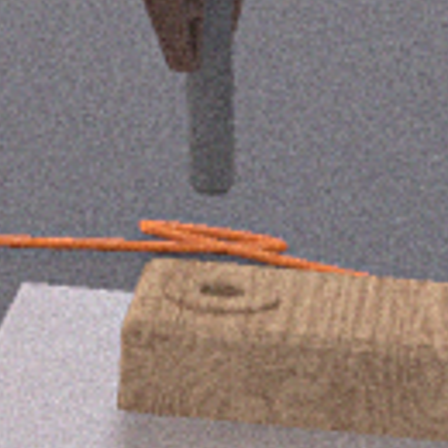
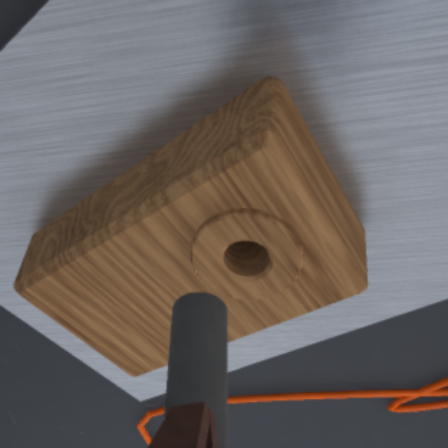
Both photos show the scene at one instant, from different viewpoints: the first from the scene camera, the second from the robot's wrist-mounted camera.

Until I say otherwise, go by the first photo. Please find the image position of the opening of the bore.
(223, 288)

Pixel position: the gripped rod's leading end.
(212, 191)

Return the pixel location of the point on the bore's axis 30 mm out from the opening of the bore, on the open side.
(232, 139)

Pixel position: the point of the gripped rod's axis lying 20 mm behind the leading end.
(210, 87)

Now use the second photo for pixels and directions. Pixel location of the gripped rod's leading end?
(200, 305)

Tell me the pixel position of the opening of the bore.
(246, 261)

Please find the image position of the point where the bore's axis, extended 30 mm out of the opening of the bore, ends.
(233, 384)

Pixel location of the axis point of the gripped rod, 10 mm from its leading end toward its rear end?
(198, 354)

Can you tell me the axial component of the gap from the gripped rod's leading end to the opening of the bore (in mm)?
23.3

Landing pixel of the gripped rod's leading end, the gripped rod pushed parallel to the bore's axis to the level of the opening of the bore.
(214, 208)

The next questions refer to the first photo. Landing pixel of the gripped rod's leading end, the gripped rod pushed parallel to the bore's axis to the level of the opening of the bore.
(205, 309)

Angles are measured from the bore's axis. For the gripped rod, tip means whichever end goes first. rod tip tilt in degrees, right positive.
5

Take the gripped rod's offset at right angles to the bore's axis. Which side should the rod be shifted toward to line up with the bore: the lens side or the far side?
the far side

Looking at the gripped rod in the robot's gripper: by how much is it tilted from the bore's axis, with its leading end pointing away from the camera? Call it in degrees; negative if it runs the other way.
-2

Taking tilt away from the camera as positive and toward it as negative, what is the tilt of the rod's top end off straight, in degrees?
+2°
